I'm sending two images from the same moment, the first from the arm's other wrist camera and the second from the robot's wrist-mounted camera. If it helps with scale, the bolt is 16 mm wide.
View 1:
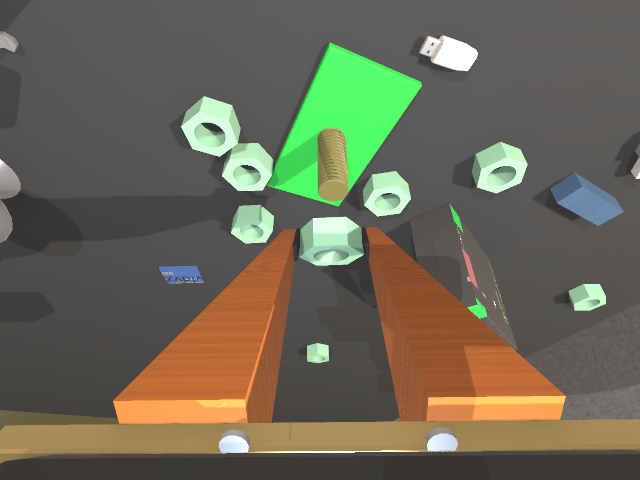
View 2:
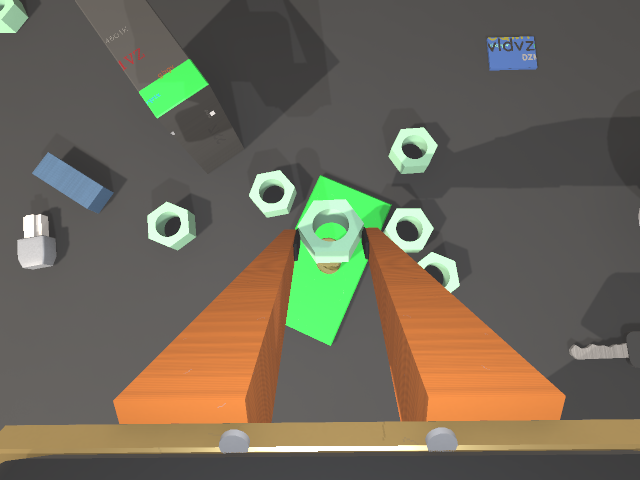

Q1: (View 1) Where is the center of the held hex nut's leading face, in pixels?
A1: [330, 228]
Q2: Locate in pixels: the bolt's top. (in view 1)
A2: [333, 191]
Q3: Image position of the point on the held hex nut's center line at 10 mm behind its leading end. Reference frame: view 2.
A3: [330, 228]
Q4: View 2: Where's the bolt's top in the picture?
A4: [327, 251]
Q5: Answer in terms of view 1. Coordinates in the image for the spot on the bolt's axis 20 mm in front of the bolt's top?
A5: [334, 222]
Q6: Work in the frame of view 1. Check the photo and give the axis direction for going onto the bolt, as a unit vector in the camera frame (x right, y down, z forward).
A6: [-0.01, -0.80, 0.61]
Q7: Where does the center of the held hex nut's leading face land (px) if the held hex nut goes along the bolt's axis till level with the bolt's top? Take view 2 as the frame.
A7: [331, 245]
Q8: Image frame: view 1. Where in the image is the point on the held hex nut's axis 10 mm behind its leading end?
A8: [331, 248]
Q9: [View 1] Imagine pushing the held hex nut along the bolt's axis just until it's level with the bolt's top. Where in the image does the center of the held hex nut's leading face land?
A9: [329, 196]
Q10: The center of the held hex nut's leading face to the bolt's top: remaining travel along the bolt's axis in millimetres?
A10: 21.0 mm
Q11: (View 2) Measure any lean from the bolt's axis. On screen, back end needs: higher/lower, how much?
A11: Lower, 14°
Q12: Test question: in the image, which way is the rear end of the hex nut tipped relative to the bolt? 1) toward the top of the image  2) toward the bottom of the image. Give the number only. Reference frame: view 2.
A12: 1
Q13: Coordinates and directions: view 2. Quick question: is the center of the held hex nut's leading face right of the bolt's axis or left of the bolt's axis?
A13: right
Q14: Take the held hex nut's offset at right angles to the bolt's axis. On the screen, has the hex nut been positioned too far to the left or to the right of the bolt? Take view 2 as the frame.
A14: It has been positioned too far to the right.
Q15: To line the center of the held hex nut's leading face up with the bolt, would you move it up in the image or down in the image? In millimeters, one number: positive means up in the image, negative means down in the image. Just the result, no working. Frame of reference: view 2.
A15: -3.6
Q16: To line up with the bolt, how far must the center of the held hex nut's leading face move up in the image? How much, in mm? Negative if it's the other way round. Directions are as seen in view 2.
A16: -3.6
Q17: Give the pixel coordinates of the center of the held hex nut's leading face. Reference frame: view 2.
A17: [331, 237]
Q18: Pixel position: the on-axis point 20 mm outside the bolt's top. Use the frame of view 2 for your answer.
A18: [327, 245]
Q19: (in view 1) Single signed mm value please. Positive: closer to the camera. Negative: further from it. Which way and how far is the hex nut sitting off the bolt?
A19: -3.5
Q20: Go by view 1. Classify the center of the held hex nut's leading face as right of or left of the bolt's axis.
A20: left
